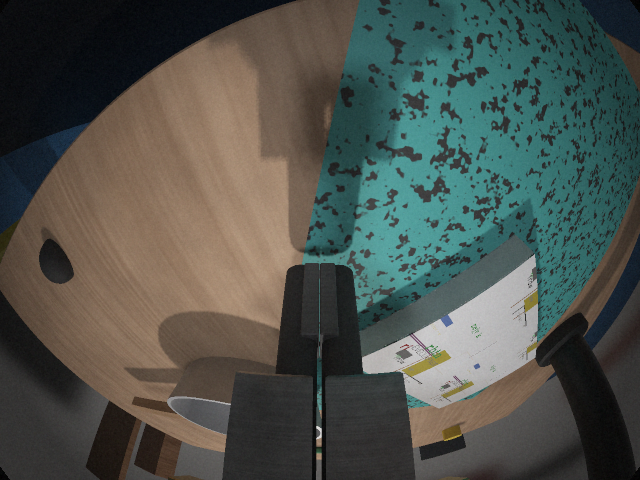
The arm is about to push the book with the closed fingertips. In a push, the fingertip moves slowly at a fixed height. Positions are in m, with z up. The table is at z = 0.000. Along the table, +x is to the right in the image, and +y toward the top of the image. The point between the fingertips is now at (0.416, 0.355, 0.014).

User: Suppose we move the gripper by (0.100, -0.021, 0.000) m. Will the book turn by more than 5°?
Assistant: Yes
